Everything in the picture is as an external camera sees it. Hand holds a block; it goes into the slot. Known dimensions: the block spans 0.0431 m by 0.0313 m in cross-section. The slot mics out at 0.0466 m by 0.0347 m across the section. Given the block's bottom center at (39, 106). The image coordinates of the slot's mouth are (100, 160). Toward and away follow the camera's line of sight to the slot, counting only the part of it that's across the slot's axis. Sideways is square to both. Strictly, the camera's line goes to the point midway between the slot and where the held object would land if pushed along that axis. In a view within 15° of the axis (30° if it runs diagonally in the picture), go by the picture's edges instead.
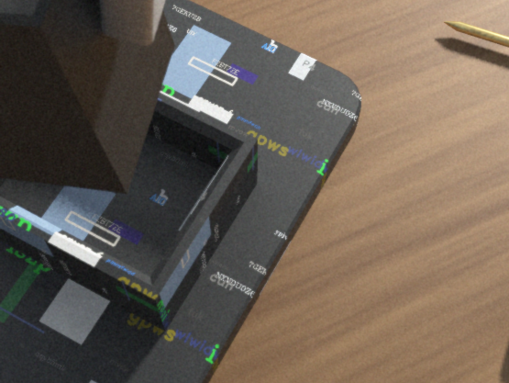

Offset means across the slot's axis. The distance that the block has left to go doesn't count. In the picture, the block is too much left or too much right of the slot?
Too much left

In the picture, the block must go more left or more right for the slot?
More right

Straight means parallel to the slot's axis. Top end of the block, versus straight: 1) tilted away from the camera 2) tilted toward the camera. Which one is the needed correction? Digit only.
2

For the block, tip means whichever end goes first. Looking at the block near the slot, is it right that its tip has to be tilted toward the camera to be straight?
No

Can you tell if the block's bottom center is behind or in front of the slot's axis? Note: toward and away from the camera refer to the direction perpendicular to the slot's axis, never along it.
in front

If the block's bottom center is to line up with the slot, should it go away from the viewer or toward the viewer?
away

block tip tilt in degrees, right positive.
5

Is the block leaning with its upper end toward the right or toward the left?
Its upper end is leaning toward the left.

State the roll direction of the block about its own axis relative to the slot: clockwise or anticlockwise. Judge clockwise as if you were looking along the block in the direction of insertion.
anticlockwise

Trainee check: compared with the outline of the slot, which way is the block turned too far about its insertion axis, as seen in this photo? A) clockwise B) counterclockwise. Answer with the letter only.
B
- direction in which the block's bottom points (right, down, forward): [0.10, 0.48, 0.87]
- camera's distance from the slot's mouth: 20.2 cm
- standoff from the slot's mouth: 0.0369 m
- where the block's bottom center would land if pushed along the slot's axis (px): (76, 194)
